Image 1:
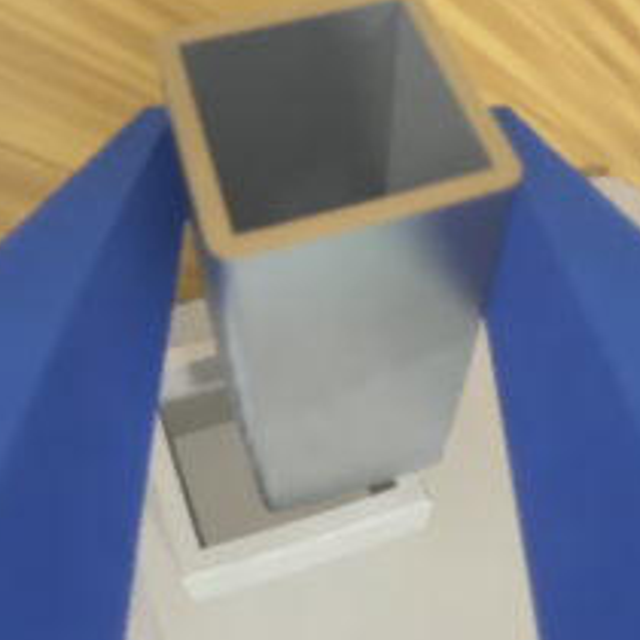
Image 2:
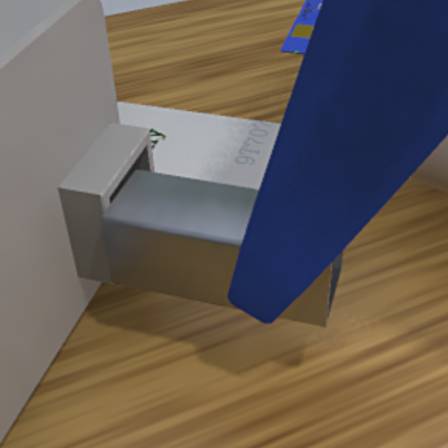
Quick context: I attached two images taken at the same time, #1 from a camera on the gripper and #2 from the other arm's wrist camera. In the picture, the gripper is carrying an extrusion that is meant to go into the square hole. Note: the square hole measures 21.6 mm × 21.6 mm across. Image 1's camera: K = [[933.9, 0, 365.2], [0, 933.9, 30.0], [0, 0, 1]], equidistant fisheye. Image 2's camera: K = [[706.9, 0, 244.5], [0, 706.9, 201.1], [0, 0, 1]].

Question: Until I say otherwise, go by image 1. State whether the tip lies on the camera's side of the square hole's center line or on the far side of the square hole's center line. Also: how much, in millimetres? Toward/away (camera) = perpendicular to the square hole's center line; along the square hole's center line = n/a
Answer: 2.0 mm to the far side

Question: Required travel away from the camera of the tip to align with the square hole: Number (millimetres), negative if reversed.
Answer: -2.0

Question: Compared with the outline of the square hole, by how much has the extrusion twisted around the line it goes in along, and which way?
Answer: Clockwise, 2.0°.

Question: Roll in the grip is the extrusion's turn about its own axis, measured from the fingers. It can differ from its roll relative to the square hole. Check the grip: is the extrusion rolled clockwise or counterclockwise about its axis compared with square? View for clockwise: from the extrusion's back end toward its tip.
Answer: Counterclockwise

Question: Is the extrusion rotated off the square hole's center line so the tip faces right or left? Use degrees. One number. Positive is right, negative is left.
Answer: 0.0
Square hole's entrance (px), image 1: (267, 431)
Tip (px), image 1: (328, 408)
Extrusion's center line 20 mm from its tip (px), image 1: (327, 321)
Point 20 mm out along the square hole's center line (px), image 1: (254, 349)
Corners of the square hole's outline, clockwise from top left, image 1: (146, 374), (327, 322), (398, 487), (200, 550)
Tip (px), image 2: (125, 225)
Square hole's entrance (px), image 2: (134, 206)
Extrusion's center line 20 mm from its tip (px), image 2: (206, 240)
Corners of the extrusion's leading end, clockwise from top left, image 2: (138, 166), (145, 232), (111, 286), (100, 217)
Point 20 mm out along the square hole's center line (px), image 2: (213, 220)
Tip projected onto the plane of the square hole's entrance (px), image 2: (122, 225)
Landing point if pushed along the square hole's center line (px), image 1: (328, 410)

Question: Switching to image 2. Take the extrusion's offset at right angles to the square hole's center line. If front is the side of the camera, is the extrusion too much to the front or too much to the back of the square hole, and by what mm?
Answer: Too much to the front, 5.0 mm.

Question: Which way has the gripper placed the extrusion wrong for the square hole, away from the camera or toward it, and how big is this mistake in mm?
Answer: Toward the camera, 5.0 mm.
